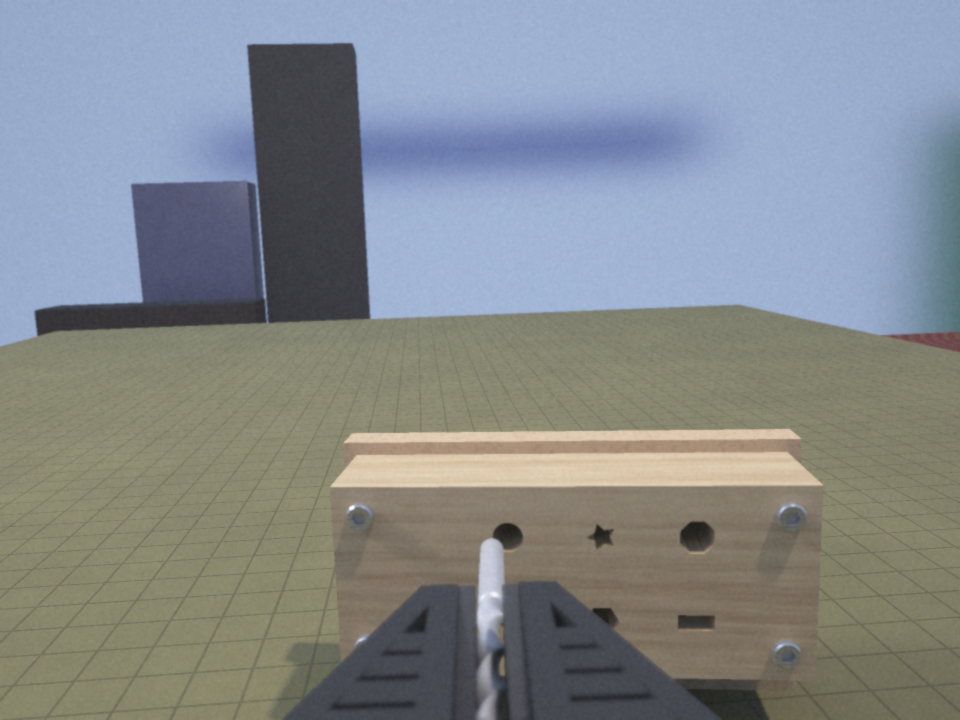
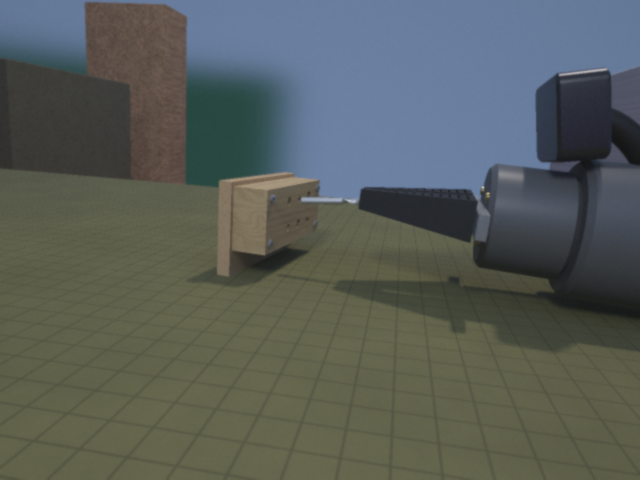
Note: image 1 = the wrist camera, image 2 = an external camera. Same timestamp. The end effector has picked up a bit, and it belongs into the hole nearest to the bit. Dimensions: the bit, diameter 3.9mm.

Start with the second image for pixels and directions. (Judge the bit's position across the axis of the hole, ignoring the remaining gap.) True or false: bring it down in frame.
True
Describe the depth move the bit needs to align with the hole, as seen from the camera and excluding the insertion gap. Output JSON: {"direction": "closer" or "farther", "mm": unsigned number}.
{"direction": "farther", "mm": 2.4}
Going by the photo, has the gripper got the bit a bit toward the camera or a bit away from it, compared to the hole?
A bit toward the camera, 2.4 mm.
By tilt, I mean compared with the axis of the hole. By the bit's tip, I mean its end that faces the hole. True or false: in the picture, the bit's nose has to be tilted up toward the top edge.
True
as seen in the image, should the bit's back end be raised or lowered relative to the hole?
it should be lowered.
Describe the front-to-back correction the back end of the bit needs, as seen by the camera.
Leaning toward the camera
